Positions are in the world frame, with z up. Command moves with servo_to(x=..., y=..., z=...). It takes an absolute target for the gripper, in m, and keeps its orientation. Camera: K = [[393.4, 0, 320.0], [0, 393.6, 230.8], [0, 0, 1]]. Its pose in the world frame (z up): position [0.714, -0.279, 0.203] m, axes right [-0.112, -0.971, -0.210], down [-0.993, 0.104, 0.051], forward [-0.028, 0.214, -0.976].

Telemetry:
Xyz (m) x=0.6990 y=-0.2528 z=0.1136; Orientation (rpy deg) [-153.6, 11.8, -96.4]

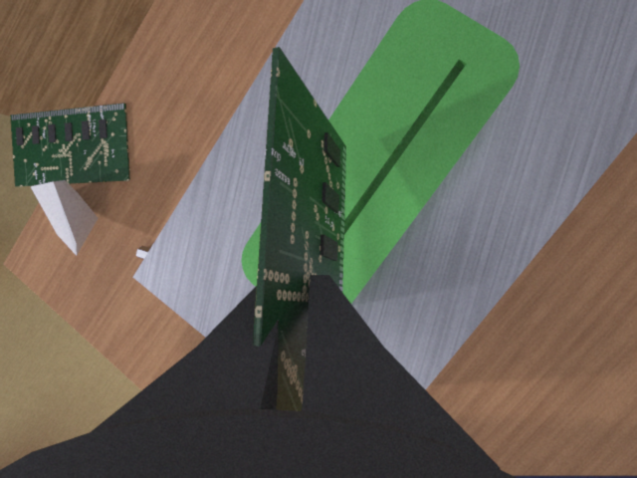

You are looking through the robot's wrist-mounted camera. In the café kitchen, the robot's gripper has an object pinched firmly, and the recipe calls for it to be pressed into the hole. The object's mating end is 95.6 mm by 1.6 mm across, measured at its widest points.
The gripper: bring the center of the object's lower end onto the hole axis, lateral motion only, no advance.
servo_to(x=0.7314, y=-0.2650, z=0.1136)
